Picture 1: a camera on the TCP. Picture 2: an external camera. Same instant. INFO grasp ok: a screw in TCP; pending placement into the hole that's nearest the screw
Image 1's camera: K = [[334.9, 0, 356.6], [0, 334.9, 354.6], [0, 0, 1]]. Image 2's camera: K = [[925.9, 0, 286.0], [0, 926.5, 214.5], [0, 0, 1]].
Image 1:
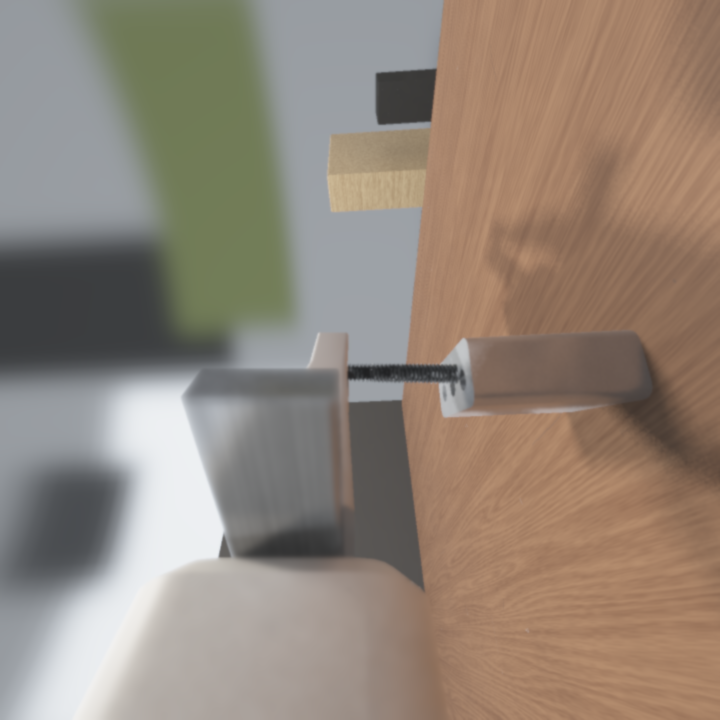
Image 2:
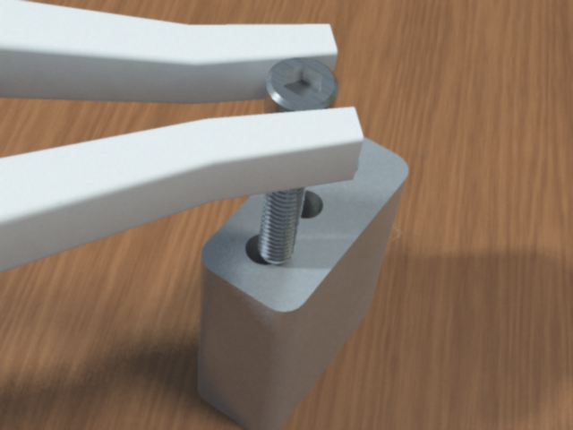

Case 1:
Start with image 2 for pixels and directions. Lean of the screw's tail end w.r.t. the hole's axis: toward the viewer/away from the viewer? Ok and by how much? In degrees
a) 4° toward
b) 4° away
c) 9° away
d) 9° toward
a

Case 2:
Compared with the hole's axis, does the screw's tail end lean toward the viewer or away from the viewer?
Toward

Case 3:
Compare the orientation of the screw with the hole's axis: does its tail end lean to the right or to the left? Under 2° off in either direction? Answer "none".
none

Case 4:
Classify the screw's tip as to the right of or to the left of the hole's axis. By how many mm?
2.5 mm right

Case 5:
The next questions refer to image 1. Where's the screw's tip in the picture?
x=456, y=373

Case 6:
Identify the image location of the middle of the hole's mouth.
x=462, y=379

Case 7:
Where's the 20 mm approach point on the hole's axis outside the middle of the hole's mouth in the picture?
x=410, y=382

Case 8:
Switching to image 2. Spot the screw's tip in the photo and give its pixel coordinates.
x=276, y=249

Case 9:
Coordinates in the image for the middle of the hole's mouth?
x=264, y=249

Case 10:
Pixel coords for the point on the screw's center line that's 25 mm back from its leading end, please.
x=286, y=181

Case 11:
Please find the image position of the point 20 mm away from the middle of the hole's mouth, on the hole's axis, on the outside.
x=271, y=190

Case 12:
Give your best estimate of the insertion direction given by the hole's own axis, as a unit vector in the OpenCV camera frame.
[-0.09, 0.62, 0.78]

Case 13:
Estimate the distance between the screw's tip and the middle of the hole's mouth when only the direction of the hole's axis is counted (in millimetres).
1.7

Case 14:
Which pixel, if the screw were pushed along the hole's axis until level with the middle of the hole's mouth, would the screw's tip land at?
x=275, y=253

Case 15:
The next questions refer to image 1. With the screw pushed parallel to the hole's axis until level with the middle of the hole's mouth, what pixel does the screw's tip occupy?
x=461, y=373

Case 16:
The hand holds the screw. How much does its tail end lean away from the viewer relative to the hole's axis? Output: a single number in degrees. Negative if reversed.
-3
